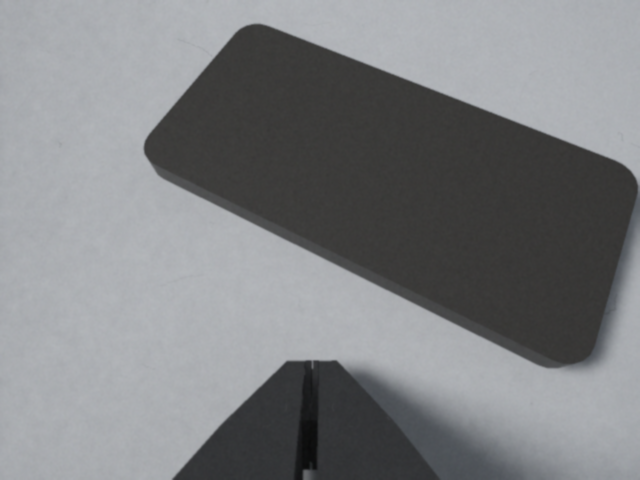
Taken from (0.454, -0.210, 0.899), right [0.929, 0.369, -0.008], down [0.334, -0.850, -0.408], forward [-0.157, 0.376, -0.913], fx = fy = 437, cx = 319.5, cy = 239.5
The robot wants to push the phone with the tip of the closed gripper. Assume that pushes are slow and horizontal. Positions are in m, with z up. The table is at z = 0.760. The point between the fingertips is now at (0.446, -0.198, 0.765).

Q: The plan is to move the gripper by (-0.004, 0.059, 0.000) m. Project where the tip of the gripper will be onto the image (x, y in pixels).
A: (366, 210)

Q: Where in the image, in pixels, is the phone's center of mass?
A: (382, 169)

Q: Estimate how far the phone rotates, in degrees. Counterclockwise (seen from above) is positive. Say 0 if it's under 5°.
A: 0
